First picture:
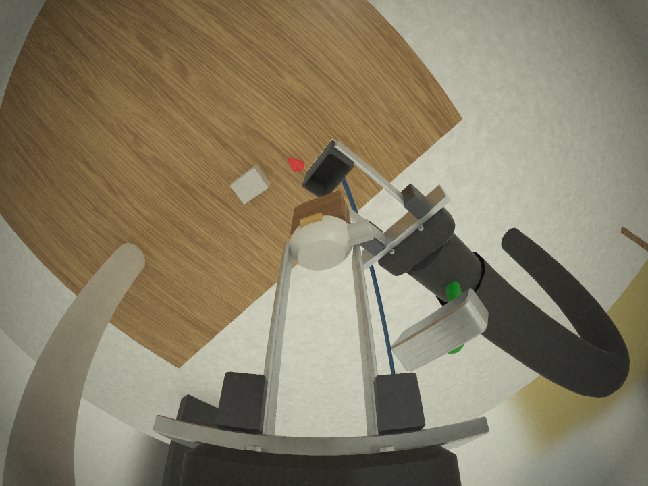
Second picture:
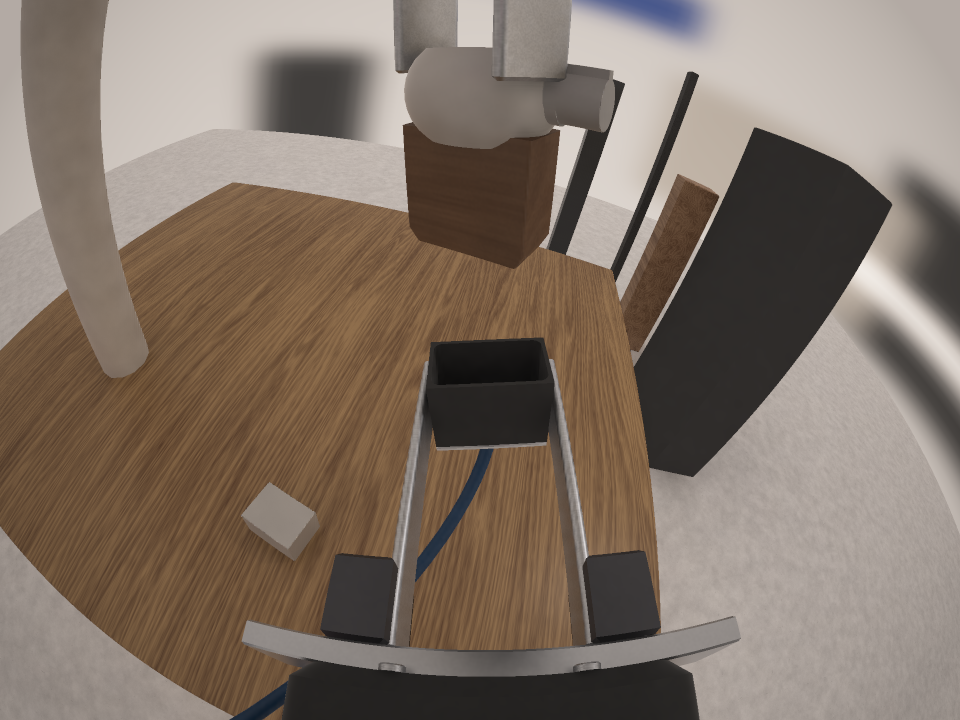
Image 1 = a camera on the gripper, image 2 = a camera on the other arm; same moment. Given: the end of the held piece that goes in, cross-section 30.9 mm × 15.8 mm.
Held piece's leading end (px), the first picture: (321, 206)
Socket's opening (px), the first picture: (326, 176)
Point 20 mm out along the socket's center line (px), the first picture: (324, 188)
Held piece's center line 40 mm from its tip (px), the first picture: (321, 247)
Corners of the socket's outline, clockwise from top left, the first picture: (329, 152), (351, 167), (324, 199), (303, 186)
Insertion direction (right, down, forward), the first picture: [0.09, -0.62, 0.78]
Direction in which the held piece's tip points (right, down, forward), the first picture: [0.00, -0.63, 0.78]
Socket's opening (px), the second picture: (488, 361)
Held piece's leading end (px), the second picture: (478, 241)
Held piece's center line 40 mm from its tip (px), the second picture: (481, 77)
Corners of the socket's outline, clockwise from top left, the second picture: (434, 344), (540, 339), (549, 380), (430, 385)
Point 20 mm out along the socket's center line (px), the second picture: (487, 305)
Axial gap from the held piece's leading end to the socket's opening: 40 mm
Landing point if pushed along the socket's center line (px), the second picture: (482, 365)
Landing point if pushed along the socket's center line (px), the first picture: (327, 179)

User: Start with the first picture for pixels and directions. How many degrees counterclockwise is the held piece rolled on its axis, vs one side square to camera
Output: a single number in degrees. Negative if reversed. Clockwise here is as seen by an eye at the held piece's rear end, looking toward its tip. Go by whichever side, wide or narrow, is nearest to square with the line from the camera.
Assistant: 23

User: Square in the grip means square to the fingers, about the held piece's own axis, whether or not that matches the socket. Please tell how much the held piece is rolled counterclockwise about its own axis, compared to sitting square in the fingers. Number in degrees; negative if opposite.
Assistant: 23

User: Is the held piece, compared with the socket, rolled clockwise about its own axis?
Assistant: Yes

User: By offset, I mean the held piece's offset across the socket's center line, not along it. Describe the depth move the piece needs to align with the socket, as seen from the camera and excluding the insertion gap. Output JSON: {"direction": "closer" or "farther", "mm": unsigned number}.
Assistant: {"direction": "closer", "mm": 2}

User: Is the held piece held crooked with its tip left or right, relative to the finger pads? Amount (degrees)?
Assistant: 0°
